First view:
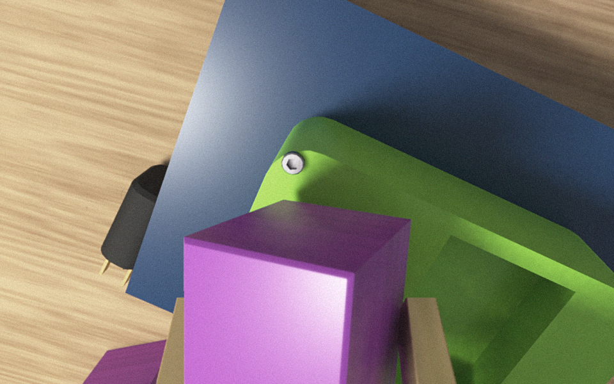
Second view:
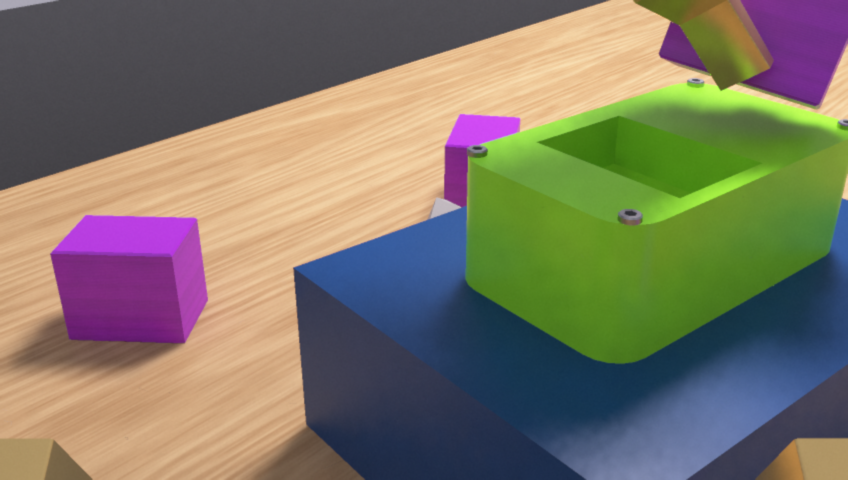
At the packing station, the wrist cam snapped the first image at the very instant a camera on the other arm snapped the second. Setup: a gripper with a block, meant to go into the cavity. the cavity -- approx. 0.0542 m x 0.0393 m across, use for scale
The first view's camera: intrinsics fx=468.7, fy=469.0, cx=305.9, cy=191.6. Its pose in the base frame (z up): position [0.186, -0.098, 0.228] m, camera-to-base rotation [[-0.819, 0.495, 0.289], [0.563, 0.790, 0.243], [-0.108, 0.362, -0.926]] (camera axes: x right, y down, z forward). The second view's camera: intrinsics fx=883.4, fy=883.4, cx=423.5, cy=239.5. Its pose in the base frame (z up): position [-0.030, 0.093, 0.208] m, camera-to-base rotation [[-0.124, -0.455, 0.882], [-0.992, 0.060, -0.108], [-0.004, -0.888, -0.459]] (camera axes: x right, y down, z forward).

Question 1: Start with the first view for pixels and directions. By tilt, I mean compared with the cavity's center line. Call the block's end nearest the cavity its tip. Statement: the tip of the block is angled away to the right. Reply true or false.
true
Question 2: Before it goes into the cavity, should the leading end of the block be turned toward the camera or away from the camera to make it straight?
toward
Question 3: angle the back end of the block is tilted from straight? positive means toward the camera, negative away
+14°
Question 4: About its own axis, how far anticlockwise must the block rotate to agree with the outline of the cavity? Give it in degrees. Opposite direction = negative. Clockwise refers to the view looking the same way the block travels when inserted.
-24
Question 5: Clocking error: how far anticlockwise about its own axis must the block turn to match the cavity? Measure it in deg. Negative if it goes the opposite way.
-24
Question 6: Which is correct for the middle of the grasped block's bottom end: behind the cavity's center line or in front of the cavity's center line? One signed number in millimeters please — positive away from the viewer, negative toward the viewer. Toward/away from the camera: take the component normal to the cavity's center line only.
-26
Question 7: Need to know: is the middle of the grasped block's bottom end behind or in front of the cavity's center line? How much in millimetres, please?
in front, 26 mm
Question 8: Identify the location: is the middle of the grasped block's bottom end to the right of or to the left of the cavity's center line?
left
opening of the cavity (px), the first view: (462, 334)
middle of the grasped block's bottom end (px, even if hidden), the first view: (338, 298)
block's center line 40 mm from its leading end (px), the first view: (262, 374)
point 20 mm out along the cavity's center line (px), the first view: (478, 383)
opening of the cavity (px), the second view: (646, 152)
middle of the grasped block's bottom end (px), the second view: (740, 84)
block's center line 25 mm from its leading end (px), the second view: (771, 7)
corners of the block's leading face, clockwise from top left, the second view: (660, 57), (815, 106), (816, 109), (676, 65)
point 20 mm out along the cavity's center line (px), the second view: (653, 88)
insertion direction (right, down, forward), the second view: [0.00, 0.89, 0.46]
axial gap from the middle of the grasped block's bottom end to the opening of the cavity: 14 mm
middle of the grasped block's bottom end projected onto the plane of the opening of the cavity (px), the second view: (733, 124)
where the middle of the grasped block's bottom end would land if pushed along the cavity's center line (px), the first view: (340, 271)
